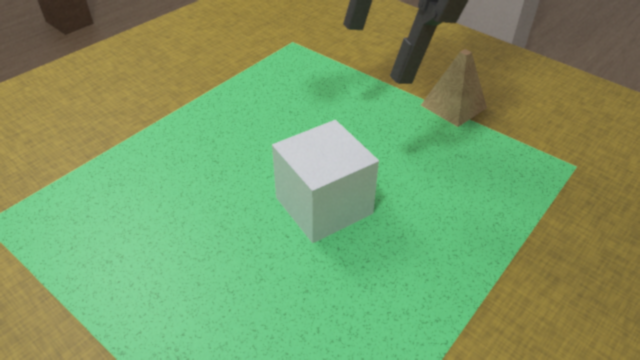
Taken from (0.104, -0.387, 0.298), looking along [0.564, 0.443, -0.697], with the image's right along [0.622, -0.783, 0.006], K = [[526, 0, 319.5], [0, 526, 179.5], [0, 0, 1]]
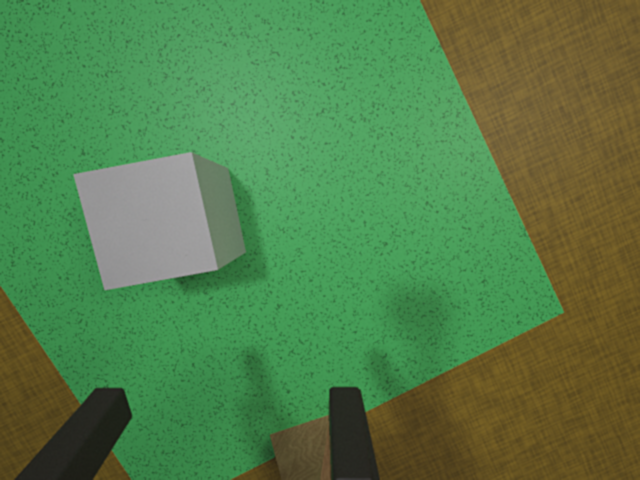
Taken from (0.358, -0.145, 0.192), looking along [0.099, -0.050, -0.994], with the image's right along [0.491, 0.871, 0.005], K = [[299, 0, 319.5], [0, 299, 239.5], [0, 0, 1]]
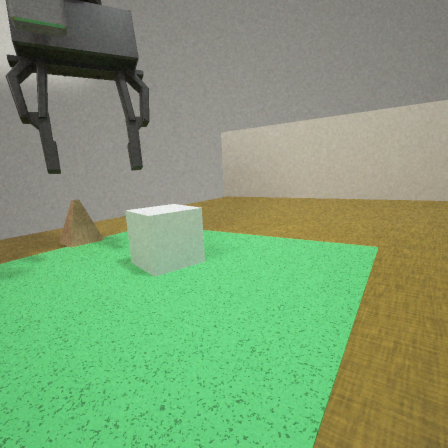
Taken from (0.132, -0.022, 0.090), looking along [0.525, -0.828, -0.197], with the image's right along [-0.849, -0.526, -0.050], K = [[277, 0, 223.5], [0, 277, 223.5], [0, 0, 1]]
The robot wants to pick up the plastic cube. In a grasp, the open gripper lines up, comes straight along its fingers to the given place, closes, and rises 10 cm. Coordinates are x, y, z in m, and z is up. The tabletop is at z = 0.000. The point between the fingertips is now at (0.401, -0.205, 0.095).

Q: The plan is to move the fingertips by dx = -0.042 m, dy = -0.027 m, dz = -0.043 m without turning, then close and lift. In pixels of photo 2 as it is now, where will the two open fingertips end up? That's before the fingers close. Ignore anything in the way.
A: (90, 297) and (234, 297)

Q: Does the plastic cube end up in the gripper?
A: No

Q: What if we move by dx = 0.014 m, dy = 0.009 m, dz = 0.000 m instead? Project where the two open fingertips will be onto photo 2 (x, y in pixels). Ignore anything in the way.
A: (173, 422) and (370, 422)

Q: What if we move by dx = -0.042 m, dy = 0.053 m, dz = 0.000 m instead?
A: (194, 222) and (406, 222)
